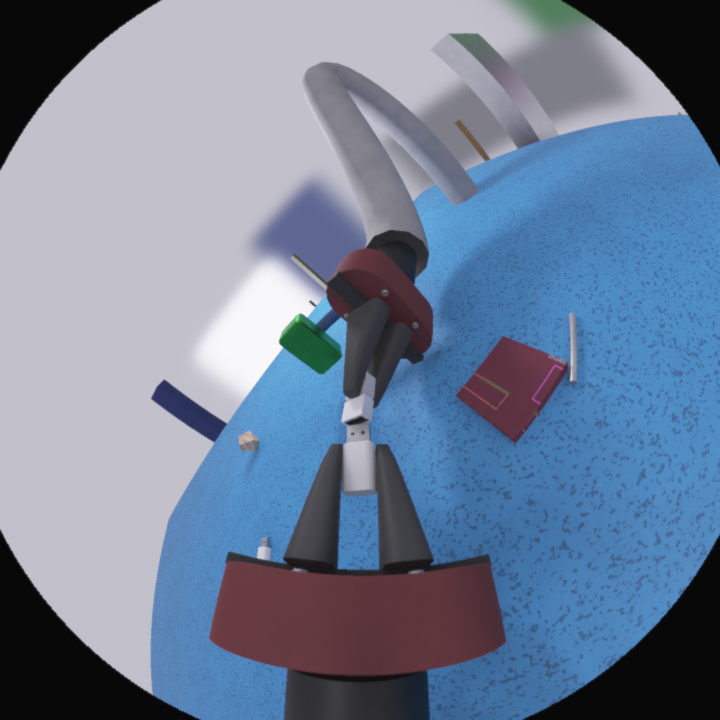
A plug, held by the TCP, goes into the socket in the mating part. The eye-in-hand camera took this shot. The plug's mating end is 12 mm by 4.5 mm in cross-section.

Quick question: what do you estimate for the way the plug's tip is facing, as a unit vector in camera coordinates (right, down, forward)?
[-0.02, -0.66, 0.75]
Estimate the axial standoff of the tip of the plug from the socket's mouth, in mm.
1.7
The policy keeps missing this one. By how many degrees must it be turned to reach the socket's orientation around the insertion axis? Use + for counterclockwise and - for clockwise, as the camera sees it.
29°
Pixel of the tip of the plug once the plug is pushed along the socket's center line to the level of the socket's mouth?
(359, 423)
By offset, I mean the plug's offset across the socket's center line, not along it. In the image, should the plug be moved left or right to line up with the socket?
Left
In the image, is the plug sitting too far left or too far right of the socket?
Right
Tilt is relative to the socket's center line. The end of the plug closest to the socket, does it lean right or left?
It leans left.
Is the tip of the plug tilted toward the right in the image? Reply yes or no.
no
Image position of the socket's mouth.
(356, 421)
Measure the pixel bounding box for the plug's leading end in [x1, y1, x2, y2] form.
[346, 422, 370, 429]
